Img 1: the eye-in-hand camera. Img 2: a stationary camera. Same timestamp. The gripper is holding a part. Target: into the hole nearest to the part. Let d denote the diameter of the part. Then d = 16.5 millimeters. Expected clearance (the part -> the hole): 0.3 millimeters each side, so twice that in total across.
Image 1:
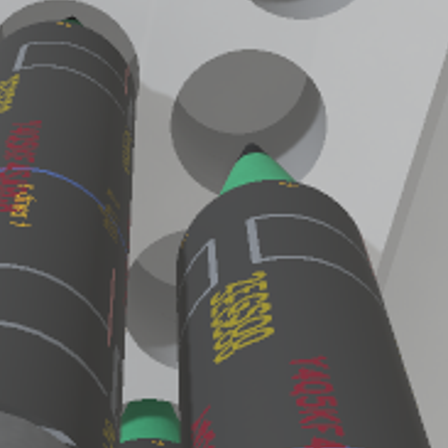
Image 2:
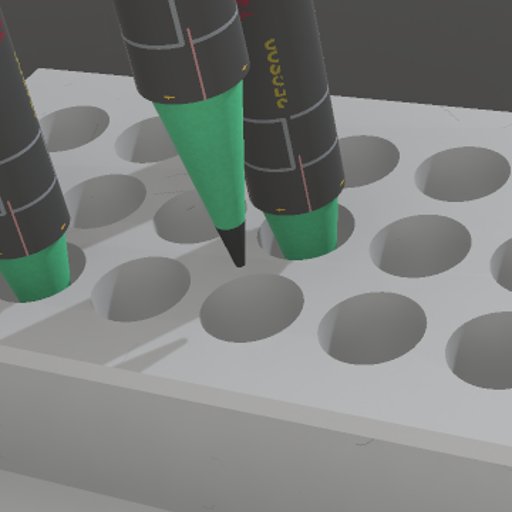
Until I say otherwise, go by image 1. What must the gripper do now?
It's lined up and straight, so guide it straight in.
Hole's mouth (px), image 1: (248, 125)
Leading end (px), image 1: (251, 150)
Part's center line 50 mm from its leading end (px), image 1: (284, 343)
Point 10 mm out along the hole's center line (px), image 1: (253, 153)
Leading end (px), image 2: (240, 264)
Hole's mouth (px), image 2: (251, 307)
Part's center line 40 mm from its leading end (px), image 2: (184, 41)
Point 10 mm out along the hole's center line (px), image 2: (239, 258)
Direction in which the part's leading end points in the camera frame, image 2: [0.15, 0.80, 0.58]
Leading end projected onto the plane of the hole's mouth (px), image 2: (251, 306)
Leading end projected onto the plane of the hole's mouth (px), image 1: (247, 127)
